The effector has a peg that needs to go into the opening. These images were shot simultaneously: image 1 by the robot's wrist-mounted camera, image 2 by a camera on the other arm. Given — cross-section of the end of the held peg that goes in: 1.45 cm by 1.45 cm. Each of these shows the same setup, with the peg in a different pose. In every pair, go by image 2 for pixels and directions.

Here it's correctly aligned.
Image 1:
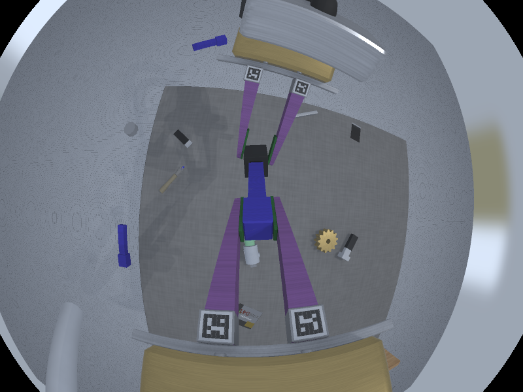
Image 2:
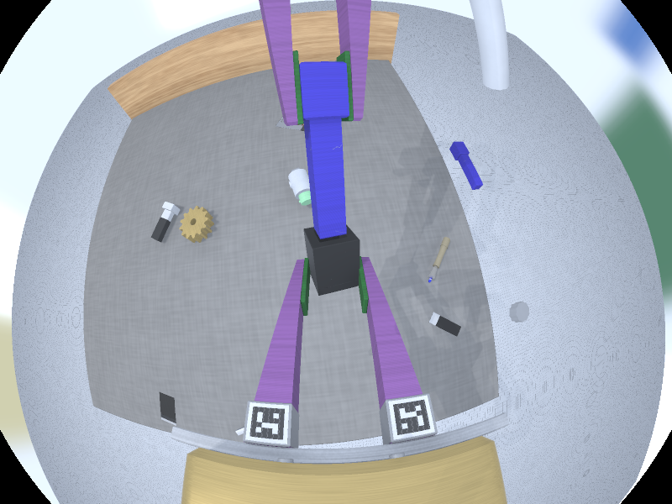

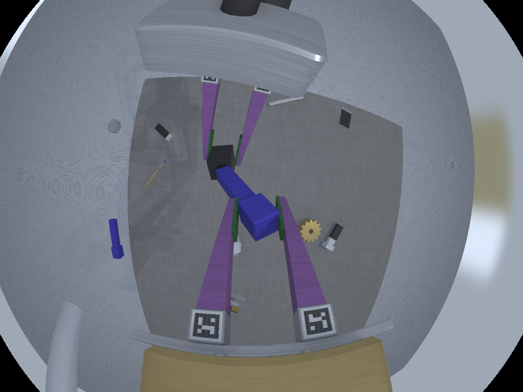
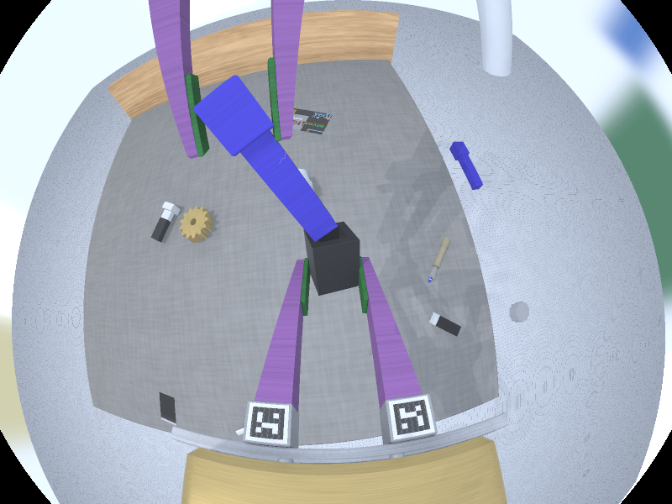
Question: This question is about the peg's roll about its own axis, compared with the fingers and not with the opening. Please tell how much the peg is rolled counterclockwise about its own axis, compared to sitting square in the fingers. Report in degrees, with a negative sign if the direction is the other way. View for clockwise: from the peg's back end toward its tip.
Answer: 2.1
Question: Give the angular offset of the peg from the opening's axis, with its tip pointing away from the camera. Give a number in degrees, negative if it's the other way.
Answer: 14.7
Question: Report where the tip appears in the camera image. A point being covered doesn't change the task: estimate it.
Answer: (323, 227)
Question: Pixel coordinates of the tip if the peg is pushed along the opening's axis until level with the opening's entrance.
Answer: (323, 234)
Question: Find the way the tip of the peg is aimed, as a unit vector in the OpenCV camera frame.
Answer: [0.46, 0.59, 0.66]

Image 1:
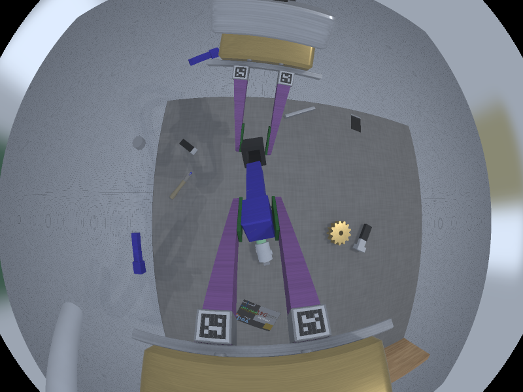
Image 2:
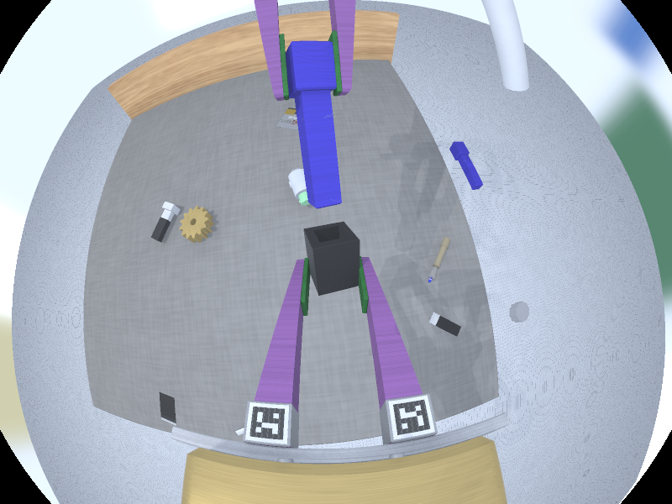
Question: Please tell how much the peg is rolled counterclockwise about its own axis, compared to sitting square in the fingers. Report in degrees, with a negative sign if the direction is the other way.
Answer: 12.2
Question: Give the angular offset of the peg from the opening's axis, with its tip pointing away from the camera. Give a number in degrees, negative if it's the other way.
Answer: -4.0
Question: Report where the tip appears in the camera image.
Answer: (324, 203)
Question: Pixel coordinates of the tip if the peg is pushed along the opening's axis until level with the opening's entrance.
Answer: (326, 229)
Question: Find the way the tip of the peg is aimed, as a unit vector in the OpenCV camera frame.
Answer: [0.10, 0.88, 0.46]

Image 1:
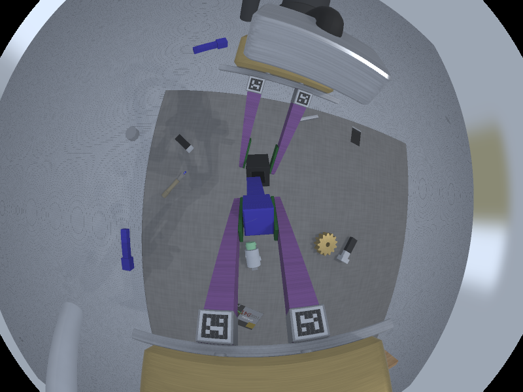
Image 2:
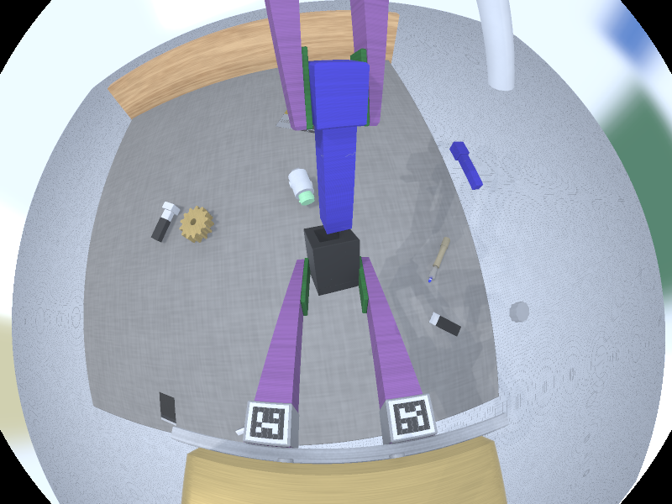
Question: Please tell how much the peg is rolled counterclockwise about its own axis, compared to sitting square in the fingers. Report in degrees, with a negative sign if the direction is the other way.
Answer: 0.4
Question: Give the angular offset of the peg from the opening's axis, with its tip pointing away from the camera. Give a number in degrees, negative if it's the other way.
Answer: 17.7
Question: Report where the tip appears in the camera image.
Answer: (335, 224)
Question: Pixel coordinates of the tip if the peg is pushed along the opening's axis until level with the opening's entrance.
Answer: (335, 227)
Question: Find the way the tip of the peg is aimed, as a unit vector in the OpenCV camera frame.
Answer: [0.01, 0.65, 0.76]
